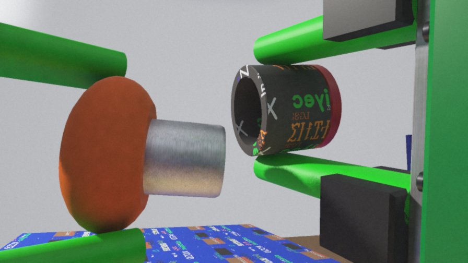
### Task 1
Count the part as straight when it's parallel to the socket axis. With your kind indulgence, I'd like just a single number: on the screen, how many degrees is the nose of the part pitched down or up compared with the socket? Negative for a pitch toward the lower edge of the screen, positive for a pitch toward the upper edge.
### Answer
-10°
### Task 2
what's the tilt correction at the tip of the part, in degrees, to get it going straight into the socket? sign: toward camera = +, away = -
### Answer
-11°
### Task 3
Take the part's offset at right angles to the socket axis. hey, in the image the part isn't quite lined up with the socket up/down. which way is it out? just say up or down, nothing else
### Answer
down
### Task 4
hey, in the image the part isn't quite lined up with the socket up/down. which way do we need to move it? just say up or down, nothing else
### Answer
up
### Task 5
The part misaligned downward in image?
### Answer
Yes
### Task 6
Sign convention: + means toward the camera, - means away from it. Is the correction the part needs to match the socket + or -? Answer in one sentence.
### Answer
The correction is -.
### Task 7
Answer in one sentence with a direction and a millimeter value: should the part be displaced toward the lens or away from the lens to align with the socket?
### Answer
It should be displaced 3.7 mm away from the lens.
